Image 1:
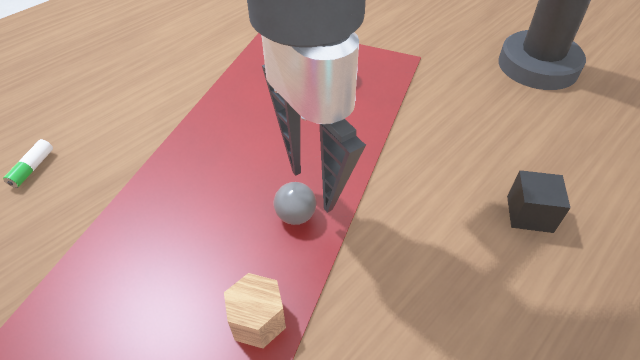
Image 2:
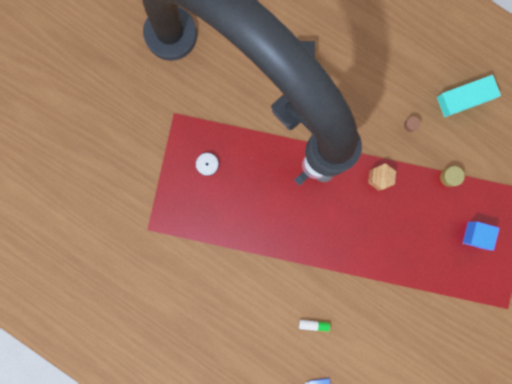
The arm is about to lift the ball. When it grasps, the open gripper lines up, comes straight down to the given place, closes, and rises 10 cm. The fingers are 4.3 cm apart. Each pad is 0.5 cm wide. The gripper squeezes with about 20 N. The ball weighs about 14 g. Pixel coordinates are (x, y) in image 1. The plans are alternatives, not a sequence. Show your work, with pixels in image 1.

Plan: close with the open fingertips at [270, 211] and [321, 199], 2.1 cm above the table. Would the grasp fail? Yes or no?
Way in: clear.
The fingers overlap it by 1.4 cm from their tips.
Width at the pads: 3.3 cm
Once gripped, the pads press on it about 15° from head-on.
Weight: about 14 g
Center of mass: [295, 203], 0.6 cm horizontally from the middle of where it's gripped
The pads can hold that.
Answer: No

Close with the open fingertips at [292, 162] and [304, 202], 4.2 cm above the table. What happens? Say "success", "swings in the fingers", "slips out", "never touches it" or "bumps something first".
Way in: clear.
Between the pads: nothing. They close 0.7 cm short of it.
Answer: never touches it
